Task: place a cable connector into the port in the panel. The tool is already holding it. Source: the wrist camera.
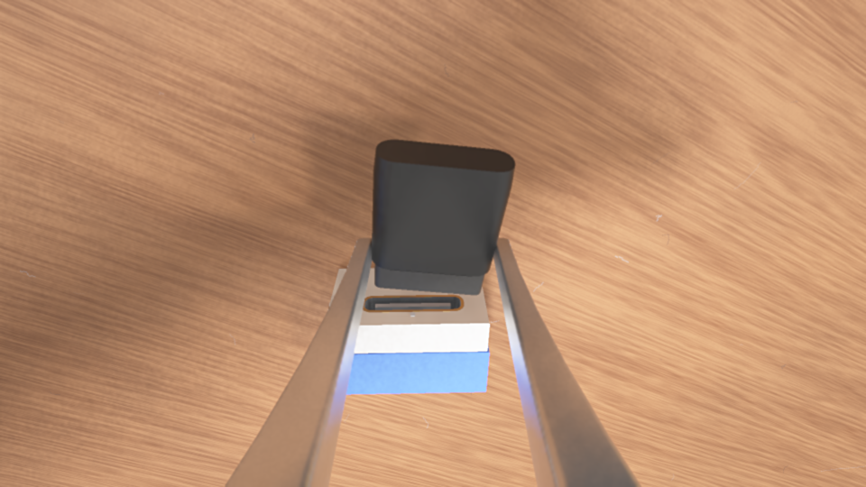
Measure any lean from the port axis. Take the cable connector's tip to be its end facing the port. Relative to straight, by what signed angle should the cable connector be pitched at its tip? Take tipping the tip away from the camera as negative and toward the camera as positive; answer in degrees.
+9.6°
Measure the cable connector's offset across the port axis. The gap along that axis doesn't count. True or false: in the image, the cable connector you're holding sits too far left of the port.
False
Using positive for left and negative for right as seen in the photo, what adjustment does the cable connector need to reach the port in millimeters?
+5 mm
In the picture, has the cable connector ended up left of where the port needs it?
No
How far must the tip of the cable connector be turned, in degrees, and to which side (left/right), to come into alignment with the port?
5.7 degrees, right
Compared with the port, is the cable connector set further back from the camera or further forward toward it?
Further forward
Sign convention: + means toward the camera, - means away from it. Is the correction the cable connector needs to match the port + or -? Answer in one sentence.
The correction is -.
